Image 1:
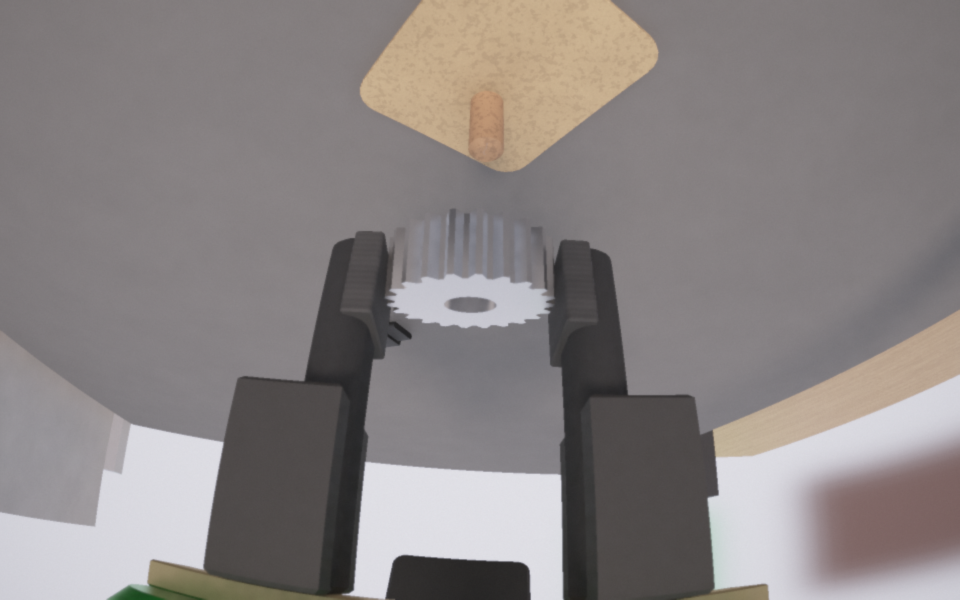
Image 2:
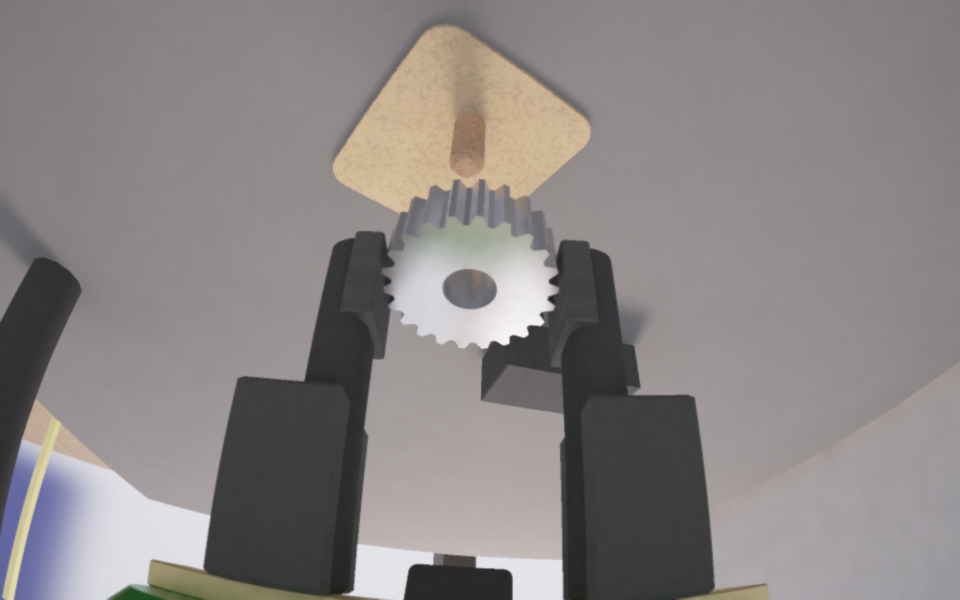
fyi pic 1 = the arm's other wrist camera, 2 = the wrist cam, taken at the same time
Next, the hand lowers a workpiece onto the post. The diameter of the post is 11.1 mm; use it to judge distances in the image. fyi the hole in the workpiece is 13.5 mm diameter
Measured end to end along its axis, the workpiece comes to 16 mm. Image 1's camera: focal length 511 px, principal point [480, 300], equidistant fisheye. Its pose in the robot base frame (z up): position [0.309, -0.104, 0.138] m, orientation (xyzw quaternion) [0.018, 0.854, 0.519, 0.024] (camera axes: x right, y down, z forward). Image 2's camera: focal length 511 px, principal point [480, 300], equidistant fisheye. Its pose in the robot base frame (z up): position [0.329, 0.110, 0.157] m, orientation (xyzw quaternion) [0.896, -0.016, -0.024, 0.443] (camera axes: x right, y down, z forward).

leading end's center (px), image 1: [471, 247]
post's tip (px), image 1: [486, 154]
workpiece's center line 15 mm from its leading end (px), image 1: [470, 300]
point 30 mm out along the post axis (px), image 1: [484, 233]
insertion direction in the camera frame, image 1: [0.02, -0.89, 0.46]
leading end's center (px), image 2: [472, 249]
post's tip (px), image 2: [466, 167]
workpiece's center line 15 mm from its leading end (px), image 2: [469, 286]
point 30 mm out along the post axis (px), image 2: [461, 234]
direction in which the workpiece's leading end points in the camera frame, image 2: [0.03, -0.69, 0.72]
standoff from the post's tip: 34.8 mm
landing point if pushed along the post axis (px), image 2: [477, 168]
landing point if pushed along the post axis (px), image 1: [475, 152]
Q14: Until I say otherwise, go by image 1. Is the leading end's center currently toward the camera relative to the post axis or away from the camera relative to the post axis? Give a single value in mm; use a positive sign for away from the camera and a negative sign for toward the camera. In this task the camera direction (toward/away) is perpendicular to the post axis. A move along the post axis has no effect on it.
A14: -0.4
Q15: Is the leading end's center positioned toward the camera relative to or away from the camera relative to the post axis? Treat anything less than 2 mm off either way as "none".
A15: none
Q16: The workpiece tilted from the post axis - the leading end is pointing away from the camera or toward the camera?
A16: toward
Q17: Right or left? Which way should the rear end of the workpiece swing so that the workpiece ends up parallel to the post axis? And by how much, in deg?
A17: left, 1 deg
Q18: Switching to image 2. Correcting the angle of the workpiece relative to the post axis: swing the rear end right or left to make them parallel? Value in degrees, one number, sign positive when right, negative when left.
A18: 1
